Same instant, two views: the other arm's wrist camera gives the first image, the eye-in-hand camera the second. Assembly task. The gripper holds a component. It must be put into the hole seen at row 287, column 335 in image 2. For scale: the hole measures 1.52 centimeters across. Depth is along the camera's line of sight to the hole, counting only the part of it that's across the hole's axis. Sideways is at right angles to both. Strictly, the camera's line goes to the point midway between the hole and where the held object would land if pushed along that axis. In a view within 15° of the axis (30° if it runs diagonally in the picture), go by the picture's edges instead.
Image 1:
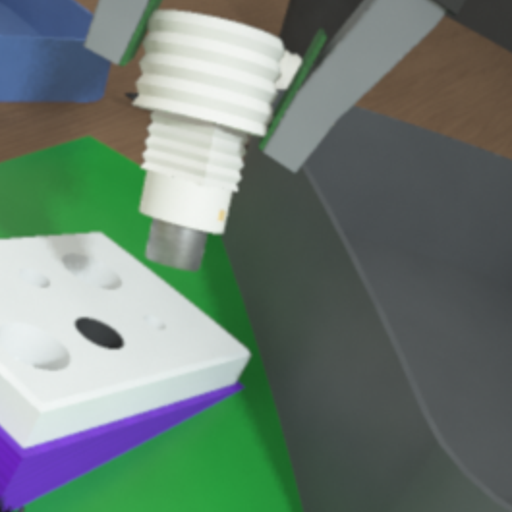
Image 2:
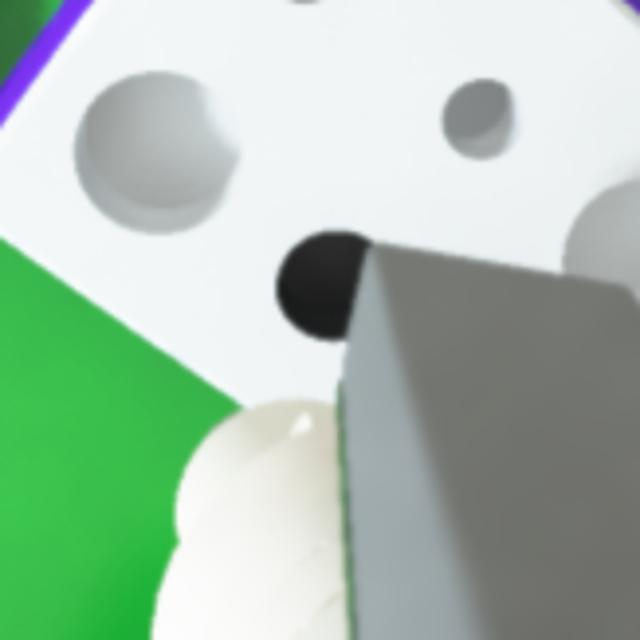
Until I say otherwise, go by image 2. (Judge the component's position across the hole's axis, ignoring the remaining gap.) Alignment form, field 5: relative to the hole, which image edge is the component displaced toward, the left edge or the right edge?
Left edge
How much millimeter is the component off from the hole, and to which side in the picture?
11 mm to the left
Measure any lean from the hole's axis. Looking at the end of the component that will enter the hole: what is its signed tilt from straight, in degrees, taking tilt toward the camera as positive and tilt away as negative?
-9°
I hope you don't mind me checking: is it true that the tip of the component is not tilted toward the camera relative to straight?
Yes
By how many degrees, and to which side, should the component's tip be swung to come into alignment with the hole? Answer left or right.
15 degrees, right
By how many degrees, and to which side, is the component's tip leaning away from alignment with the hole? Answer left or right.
15 degrees, left
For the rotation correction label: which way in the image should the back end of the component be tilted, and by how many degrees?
Left, 15°
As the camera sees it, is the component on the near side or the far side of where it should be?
the far side
